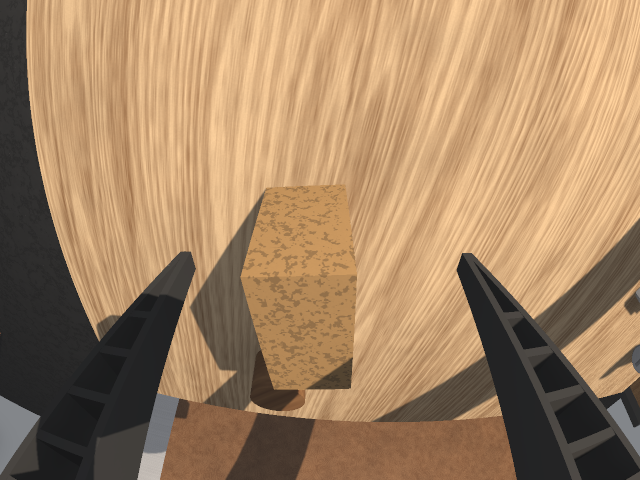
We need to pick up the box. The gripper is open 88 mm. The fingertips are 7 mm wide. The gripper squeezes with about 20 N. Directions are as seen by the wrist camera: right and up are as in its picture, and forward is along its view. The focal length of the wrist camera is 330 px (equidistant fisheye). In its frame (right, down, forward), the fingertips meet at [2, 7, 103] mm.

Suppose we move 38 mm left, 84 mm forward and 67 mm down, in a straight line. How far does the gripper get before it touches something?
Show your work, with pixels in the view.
Path of the gripper's tip: [327, 262] to [261, 363]
Height above the table: 52 mm to 24 mm
Nothing is in the way.
Answer: All the way

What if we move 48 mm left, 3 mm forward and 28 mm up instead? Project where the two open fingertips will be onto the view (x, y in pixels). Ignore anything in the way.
[90, 184] and [315, 175]

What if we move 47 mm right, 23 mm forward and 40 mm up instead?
[334, 155] and [527, 167]

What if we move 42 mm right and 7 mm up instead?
[320, 238] and [553, 240]

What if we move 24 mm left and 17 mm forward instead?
[155, 256] and [381, 259]
